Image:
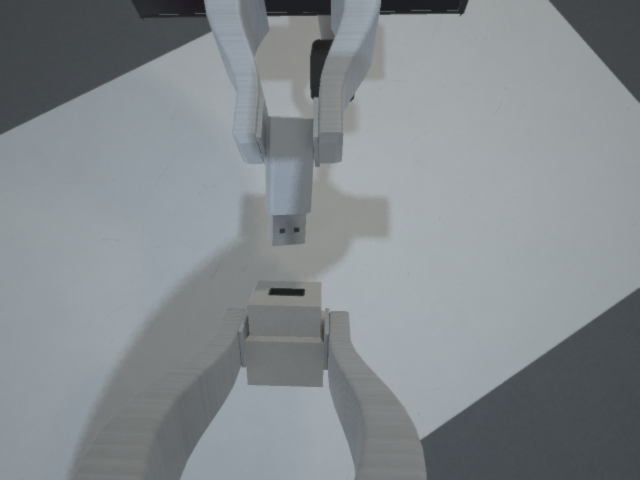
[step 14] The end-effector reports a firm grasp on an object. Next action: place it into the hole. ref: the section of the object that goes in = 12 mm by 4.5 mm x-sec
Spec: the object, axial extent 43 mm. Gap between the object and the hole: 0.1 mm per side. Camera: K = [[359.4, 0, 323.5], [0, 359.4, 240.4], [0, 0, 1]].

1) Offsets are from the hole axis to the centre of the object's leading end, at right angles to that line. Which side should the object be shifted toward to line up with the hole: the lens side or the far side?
the lens side
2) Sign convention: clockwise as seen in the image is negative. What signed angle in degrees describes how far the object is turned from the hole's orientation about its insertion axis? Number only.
22
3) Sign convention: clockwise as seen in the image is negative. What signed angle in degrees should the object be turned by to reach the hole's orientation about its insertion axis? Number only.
-22
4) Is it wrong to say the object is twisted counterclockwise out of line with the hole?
No
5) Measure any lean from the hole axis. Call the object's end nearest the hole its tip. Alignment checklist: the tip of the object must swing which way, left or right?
right
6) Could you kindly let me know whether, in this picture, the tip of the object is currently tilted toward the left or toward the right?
The tip is tilted toward the left.
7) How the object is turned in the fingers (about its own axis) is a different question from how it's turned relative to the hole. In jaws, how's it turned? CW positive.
-22°
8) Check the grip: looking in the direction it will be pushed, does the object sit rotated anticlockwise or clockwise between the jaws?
It sits rotated anticlockwise between the jaws.
